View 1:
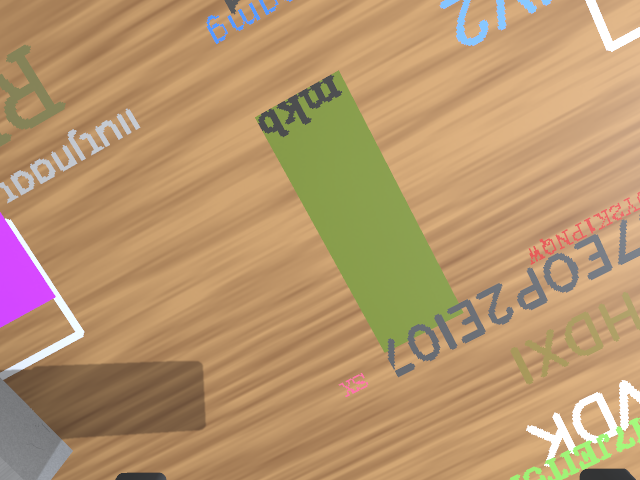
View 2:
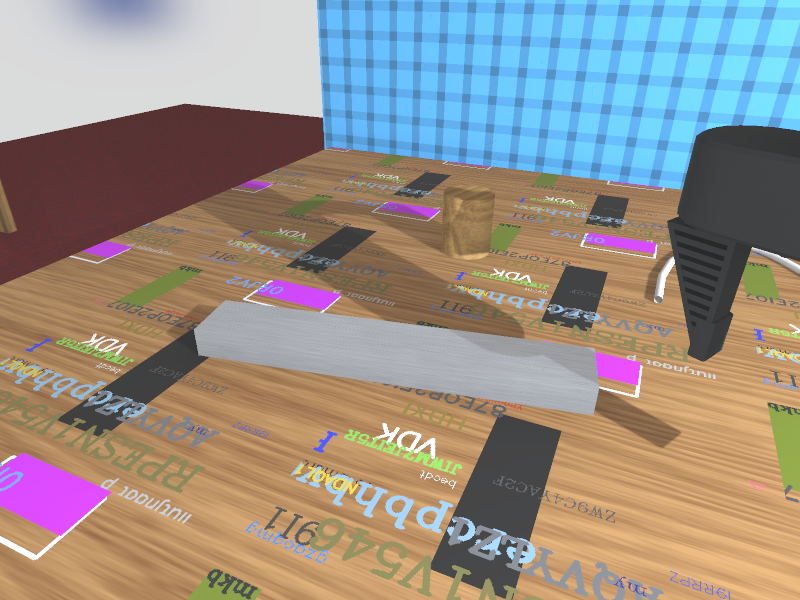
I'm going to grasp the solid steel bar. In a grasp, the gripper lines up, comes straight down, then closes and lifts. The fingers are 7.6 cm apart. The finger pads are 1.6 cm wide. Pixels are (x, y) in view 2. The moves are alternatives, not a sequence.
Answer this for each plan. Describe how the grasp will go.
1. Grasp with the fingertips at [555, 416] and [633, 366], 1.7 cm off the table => It slips out as the fingers close.
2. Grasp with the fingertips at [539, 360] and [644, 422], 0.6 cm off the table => A finger hits the solid steel bar on the way in.
